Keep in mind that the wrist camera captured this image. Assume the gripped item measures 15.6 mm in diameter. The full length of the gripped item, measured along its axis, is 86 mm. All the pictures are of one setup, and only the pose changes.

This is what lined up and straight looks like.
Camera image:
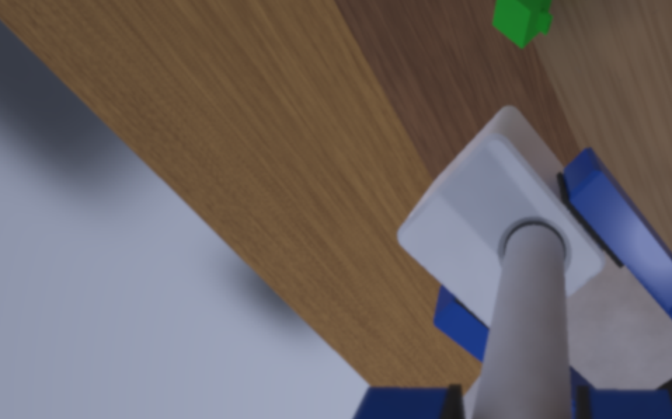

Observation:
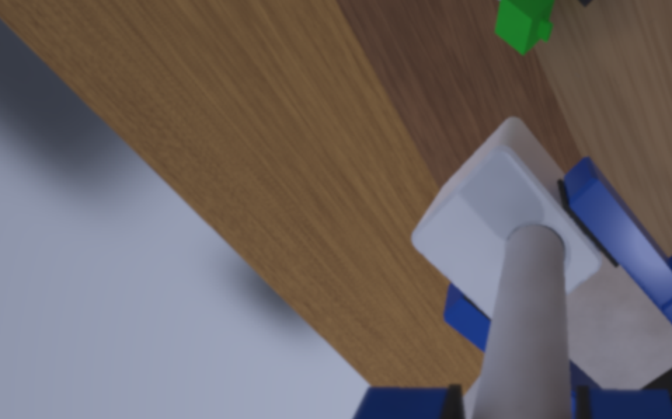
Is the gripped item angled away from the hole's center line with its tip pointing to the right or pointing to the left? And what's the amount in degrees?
0 degrees

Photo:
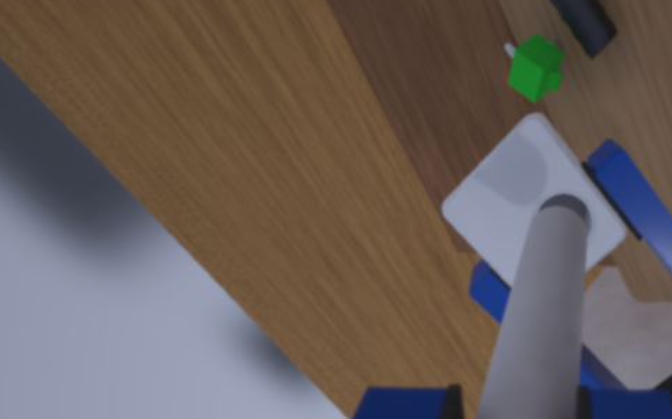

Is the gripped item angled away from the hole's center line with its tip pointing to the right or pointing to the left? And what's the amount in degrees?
4 degrees right

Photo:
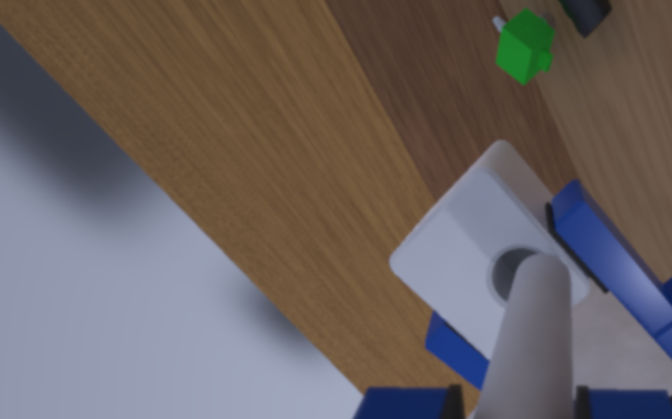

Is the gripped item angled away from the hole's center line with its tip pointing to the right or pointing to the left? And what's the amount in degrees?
1 degree right

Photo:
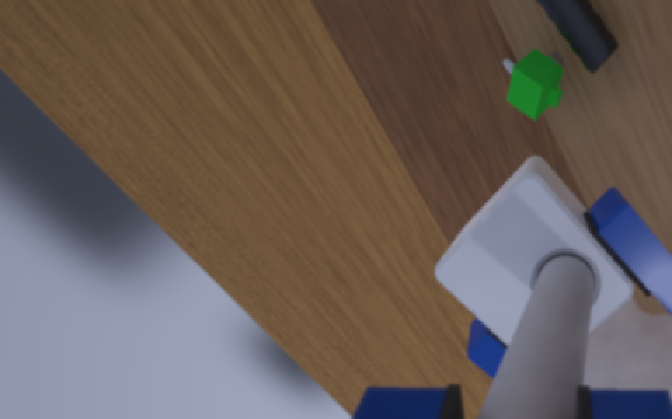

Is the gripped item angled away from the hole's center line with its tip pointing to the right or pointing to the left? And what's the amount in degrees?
6 degrees right

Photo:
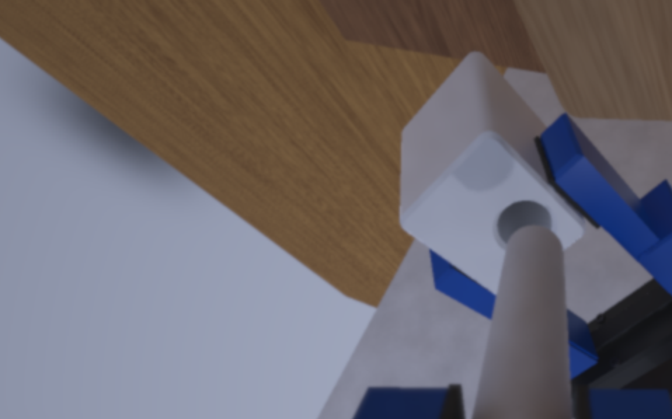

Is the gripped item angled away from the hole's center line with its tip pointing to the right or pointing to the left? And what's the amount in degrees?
6 degrees right
